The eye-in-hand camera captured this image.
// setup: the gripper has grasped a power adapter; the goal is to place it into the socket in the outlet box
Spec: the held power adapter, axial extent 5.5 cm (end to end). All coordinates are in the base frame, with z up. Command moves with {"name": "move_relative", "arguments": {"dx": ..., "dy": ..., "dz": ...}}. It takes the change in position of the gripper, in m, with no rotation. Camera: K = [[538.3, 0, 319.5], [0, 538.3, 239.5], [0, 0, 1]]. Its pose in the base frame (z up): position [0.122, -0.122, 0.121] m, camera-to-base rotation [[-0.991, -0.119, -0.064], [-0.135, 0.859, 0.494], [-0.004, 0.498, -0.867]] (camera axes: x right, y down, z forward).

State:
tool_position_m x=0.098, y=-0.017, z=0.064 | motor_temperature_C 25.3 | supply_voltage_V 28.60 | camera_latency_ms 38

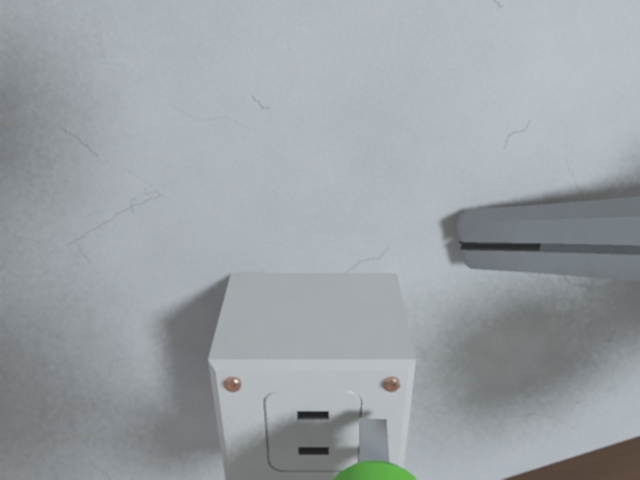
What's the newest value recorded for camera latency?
38 ms
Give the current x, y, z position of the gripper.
x=0.098, y=-0.017, z=0.064
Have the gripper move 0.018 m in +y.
{"name": "move_relative", "arguments": {"dx": 0.000, "dy": 0.018, "dz": 0.000}}
